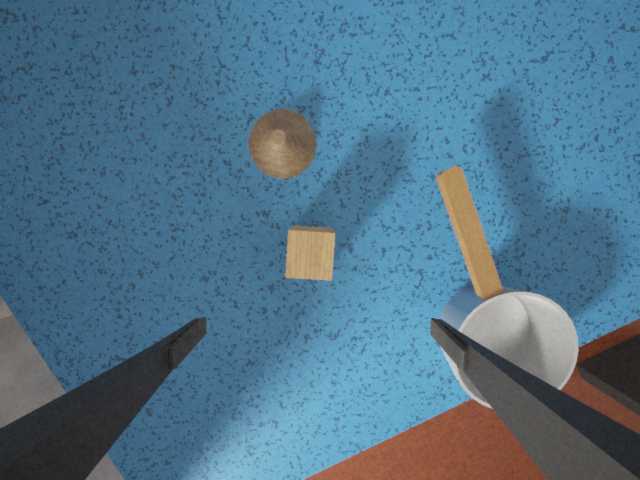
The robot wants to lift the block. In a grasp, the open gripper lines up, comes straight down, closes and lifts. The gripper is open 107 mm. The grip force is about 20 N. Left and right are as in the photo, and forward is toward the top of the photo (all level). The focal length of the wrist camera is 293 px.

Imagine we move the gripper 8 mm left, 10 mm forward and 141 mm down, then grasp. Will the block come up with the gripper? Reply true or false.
false

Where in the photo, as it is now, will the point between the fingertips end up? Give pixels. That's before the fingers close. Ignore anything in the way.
(310, 256)

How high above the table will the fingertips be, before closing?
81 mm

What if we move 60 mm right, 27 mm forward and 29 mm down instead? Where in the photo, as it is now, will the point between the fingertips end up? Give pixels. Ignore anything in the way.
(424, 259)

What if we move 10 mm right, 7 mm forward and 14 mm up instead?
(341, 322)

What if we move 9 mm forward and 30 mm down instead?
(318, 290)

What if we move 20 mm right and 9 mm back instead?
(359, 342)

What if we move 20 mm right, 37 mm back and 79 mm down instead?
(344, 329)

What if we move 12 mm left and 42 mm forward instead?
(291, 237)

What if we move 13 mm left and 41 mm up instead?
(280, 373)

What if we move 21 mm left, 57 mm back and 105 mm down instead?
(294, 340)
